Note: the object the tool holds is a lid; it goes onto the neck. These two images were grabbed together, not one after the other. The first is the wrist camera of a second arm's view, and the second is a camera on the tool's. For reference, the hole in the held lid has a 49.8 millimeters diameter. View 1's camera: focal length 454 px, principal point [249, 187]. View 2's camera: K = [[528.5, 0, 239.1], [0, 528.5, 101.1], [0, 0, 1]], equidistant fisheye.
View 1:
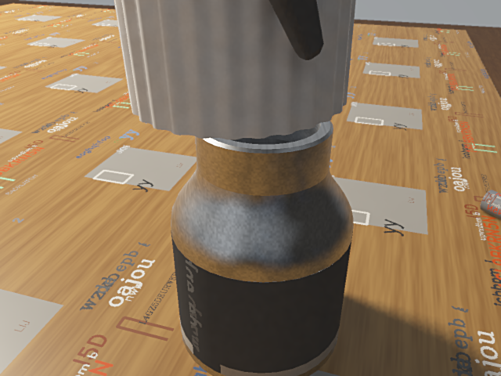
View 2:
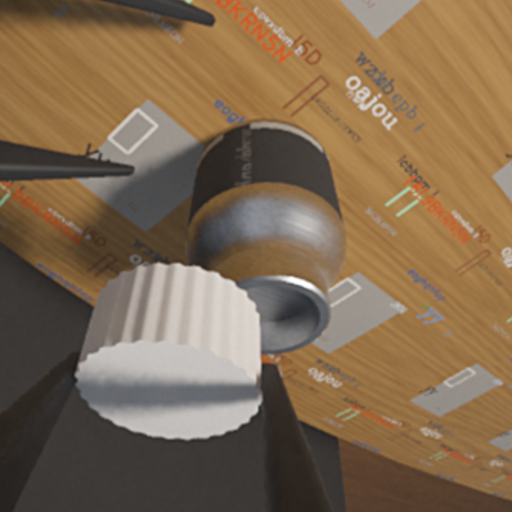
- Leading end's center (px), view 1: [239, 96]
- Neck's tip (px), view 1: [263, 121]
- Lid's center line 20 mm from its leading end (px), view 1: [236, 13]
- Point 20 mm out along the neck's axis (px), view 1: [264, 64]
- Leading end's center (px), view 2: [176, 322]
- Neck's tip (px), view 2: [268, 320]
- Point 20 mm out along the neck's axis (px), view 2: [269, 361]
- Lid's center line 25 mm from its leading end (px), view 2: [168, 383]
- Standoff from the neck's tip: 22 mm
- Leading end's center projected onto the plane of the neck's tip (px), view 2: [183, 274]
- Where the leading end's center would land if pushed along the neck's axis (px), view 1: [239, 173]

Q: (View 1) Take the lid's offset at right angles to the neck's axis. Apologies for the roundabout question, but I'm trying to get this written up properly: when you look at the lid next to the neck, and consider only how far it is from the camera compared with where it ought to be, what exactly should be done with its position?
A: Move it farther from the camera

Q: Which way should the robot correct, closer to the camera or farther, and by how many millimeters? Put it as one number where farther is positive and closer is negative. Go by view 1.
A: +40 mm

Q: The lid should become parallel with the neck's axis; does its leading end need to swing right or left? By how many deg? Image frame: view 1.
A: Left, 1.4 deg

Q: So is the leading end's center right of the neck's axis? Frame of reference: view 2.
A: No

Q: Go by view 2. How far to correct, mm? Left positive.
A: -33 mm

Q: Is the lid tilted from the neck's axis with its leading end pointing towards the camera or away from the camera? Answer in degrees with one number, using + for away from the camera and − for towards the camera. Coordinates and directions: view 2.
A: 1.4
